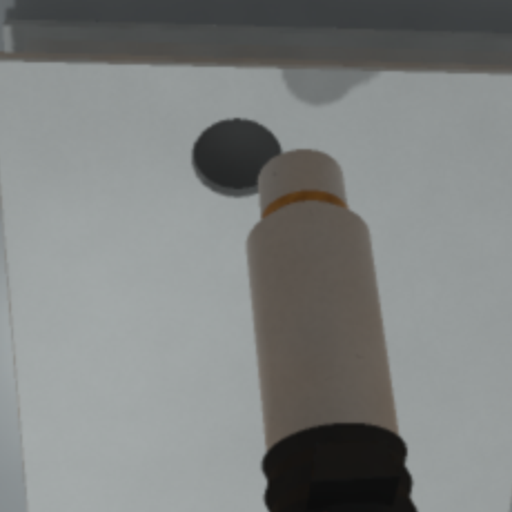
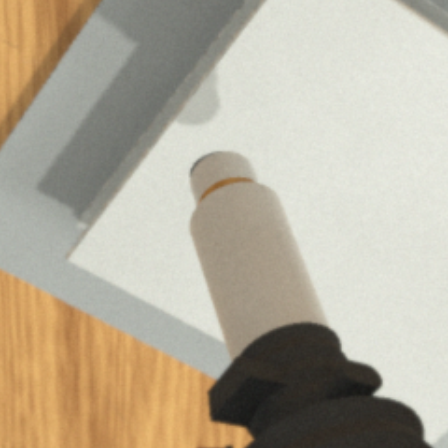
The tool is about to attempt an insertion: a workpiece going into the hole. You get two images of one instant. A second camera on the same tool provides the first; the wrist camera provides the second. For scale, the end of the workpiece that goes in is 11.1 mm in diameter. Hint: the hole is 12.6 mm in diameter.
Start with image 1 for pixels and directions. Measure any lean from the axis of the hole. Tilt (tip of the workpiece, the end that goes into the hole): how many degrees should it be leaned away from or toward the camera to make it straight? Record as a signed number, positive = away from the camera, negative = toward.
18°
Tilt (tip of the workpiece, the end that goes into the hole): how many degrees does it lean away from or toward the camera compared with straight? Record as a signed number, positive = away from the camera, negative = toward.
-18°
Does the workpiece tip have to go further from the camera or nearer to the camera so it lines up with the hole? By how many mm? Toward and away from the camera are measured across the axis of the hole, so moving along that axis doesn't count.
further, 4.3 mm
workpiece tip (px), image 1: [300, 176]
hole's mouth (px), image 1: [237, 158]
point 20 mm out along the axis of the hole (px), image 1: [234, 239]
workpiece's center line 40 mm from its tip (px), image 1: [335, 463]
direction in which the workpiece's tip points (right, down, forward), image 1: [-0.09, -0.71, 0.70]
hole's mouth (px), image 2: [222, 180]
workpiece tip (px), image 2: [221, 175]
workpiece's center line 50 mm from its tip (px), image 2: [311, 428]
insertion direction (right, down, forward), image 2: [0.00, -0.44, 0.90]
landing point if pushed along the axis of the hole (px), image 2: [226, 137]
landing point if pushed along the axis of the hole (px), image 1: [297, 131]
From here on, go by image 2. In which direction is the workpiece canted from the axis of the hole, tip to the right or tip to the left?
left
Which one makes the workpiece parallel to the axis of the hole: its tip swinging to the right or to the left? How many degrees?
right, 18°
